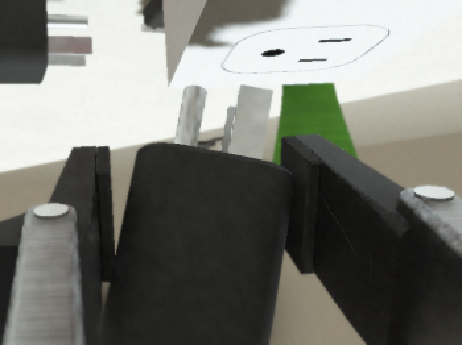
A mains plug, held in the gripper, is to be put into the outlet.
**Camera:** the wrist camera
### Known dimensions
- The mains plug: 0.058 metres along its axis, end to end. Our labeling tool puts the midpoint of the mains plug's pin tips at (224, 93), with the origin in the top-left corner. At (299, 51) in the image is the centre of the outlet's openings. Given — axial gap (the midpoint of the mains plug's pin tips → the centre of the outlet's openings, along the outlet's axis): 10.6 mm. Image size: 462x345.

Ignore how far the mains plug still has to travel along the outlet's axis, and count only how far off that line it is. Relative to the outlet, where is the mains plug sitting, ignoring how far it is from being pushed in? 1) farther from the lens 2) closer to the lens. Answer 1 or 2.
2
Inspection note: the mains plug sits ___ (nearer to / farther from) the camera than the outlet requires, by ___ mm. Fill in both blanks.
Nearer to, 12.5 mm
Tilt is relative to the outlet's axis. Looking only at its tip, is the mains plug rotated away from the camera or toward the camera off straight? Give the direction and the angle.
Away from the camera, 8.3°
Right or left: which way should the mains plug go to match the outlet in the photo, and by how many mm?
Right, 15.9 mm
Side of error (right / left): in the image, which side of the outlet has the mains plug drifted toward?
Left
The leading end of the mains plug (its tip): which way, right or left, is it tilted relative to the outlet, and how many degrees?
Right, 12.7°
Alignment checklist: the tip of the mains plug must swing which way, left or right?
left
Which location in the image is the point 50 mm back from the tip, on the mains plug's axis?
(179, 338)
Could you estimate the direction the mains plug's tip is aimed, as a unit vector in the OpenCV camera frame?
[0.21, -0.96, 0.17]
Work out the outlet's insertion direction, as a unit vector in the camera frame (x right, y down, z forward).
[-0.04, -0.99, 0.10]
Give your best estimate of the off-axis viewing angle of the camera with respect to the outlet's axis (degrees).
72.6°
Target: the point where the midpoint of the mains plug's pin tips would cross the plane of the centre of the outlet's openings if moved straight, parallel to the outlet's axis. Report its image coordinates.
(221, 43)
